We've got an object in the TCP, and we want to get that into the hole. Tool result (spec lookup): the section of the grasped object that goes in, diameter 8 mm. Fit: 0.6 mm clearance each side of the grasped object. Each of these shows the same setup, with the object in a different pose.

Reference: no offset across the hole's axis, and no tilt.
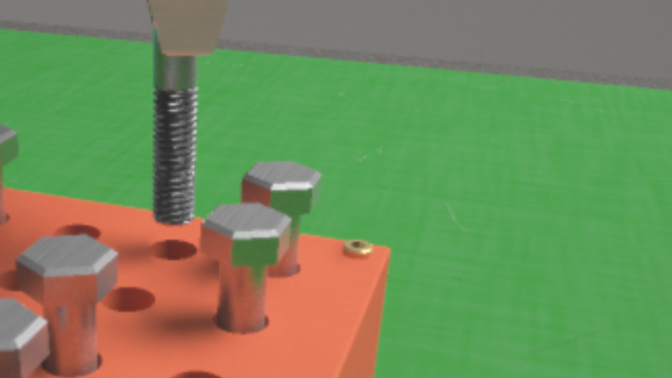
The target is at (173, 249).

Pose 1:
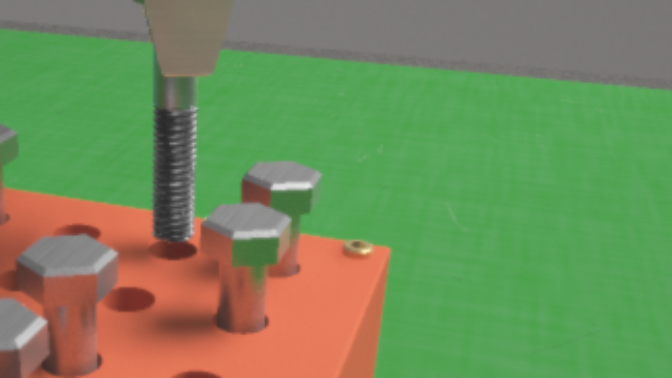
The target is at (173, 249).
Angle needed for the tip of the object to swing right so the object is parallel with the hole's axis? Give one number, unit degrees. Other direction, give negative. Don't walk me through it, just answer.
0
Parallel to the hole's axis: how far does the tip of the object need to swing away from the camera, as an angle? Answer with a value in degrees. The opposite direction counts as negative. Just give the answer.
0

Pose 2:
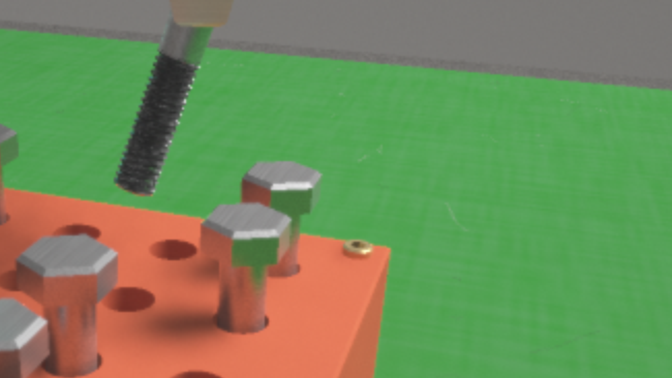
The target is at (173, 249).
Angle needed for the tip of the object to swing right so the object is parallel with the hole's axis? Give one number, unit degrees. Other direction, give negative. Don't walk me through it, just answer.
+19
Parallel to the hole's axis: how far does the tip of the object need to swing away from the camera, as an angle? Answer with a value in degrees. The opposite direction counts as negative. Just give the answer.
+3

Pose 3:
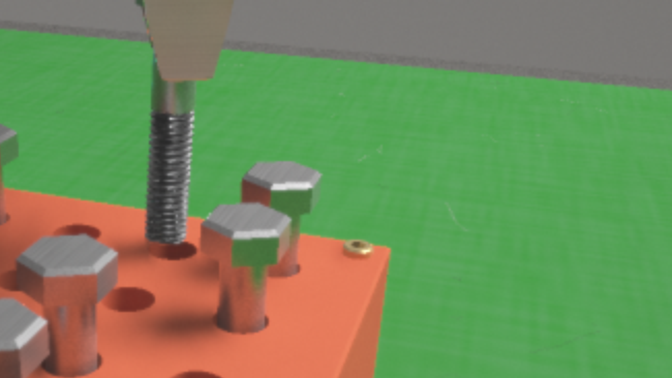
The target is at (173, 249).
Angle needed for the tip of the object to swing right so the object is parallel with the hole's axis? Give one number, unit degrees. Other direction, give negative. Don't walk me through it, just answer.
+2
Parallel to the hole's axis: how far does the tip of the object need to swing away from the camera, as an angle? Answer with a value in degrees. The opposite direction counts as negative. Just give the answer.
-1

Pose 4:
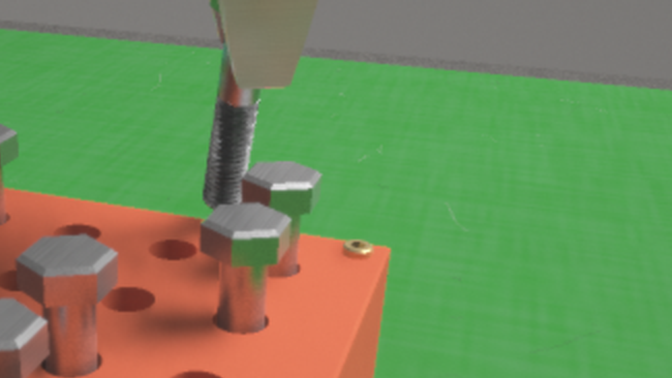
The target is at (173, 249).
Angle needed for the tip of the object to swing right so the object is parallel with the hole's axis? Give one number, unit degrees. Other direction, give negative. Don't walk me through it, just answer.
+5
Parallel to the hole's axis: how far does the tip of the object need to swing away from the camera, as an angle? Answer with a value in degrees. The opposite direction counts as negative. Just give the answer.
-20

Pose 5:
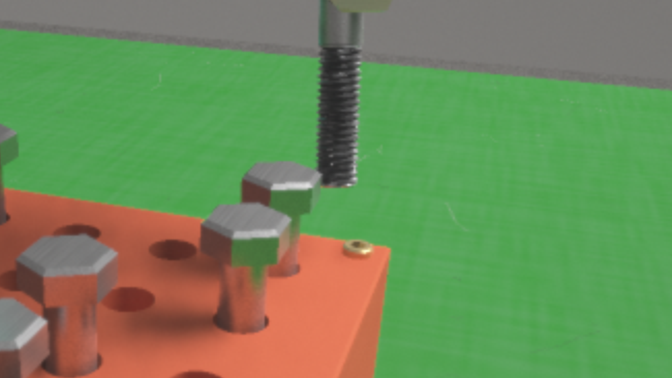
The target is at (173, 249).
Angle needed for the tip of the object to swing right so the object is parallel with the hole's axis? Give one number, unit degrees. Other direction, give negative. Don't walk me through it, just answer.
-3
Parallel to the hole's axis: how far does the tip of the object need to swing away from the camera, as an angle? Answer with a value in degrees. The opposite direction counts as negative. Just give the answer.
+8

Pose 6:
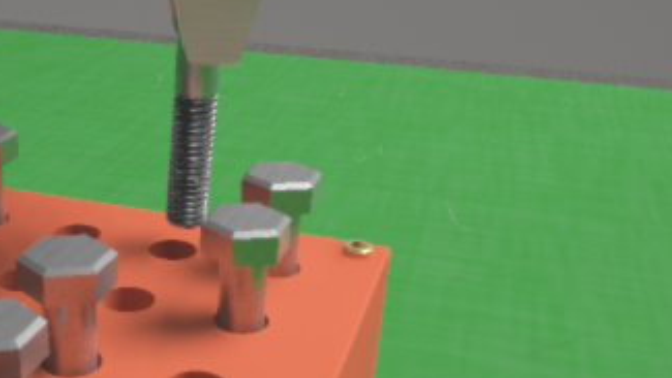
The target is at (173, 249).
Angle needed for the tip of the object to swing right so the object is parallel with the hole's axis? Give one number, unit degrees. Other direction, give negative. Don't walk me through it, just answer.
+3
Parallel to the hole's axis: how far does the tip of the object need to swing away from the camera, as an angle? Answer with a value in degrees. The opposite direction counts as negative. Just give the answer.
-4
